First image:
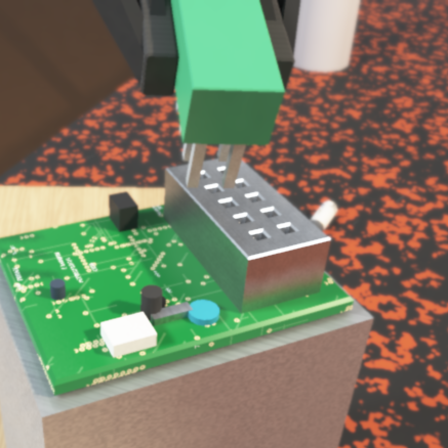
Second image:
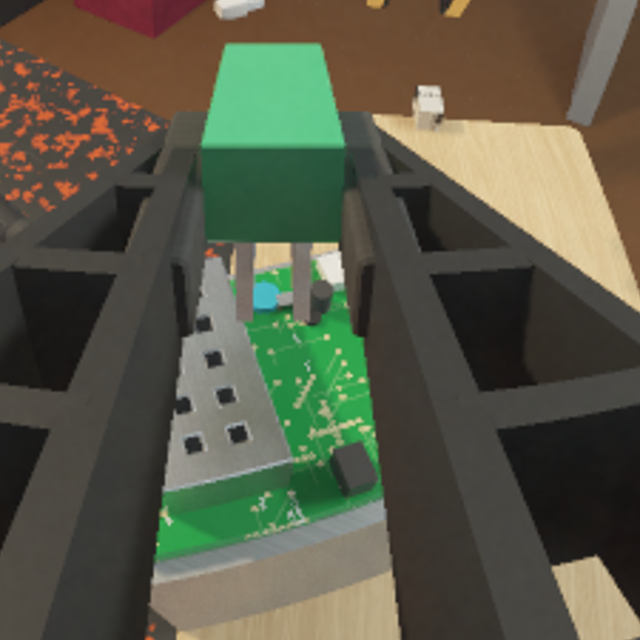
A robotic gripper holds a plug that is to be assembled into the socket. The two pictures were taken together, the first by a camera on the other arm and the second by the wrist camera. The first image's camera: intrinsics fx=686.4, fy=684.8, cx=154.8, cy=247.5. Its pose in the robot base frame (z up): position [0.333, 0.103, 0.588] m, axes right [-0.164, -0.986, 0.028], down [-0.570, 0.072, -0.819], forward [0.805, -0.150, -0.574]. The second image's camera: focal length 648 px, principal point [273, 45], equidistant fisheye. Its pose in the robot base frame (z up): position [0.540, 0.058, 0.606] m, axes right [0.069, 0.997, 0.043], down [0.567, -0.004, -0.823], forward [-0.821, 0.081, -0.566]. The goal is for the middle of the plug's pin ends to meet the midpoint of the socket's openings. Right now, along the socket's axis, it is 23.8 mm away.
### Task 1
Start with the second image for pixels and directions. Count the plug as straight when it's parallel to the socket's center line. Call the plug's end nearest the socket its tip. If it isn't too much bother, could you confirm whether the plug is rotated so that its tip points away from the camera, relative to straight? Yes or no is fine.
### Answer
No
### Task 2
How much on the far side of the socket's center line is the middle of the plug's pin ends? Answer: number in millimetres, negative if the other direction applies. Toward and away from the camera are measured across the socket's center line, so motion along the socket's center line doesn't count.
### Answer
+8
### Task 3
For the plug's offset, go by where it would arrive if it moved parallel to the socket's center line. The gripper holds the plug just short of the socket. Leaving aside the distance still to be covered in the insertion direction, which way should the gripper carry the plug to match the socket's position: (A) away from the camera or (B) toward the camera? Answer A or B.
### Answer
B
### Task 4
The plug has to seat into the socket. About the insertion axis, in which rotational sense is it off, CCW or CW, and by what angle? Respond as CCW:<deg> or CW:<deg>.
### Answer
CW:18
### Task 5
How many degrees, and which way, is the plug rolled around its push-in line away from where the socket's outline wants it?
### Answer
18° clockwise.
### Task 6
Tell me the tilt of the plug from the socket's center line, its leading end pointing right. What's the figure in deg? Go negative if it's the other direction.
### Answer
+1
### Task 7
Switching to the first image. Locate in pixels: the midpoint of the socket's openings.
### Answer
[242, 200]
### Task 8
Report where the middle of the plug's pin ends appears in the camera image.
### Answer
[201, 132]
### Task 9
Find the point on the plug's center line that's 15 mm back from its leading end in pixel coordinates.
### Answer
[212, 81]
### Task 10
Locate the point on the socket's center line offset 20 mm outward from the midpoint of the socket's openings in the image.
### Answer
[250, 130]
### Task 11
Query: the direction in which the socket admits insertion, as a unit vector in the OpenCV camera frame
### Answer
[-0.03, 0.82, 0.57]
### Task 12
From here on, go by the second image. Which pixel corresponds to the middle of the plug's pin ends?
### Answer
[273, 254]
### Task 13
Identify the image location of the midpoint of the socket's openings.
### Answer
[193, 362]
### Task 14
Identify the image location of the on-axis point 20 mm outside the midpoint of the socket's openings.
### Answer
[187, 306]
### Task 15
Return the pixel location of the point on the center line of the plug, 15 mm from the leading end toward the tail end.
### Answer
[273, 175]
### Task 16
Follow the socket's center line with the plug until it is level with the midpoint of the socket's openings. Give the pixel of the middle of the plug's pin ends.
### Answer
[267, 327]
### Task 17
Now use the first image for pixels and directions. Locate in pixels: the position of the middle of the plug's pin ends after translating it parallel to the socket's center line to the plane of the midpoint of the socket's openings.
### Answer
[195, 219]
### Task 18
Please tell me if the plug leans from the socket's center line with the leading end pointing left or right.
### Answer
left
